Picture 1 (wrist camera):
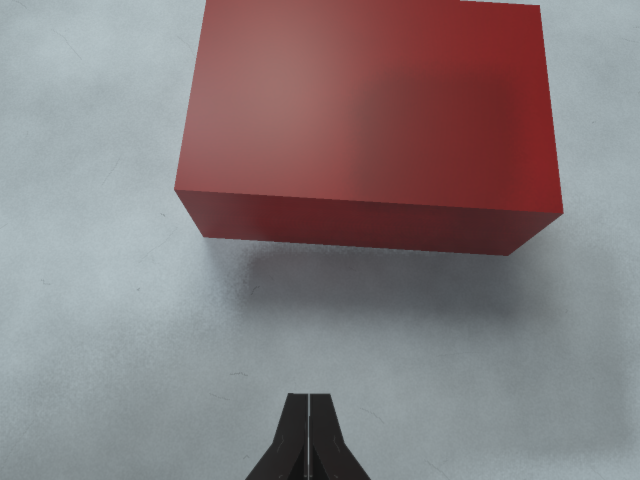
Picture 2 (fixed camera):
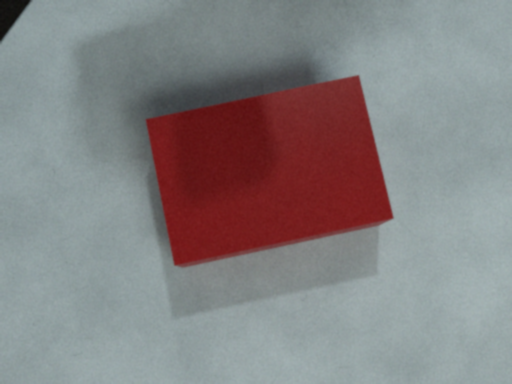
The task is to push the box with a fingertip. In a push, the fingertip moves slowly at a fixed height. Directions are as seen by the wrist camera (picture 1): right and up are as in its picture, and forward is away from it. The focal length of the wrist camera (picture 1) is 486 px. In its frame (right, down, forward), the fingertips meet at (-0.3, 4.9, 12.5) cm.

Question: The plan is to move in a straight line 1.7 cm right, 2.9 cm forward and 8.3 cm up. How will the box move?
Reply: It slides along with almost no turn.

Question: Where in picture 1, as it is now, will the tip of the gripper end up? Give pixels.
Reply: (364, 132)

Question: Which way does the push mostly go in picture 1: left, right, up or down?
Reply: up

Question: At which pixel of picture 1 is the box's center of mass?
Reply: (364, 126)
